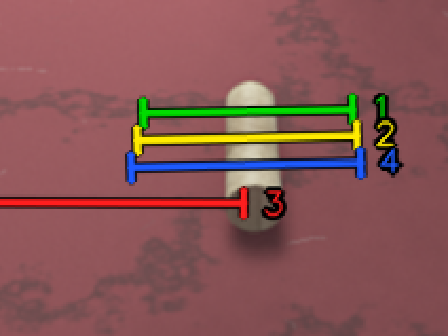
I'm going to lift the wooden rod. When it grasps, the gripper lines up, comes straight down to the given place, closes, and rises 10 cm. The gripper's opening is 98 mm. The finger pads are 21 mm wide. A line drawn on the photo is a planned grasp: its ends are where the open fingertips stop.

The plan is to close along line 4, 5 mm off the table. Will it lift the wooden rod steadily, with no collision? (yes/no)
yes
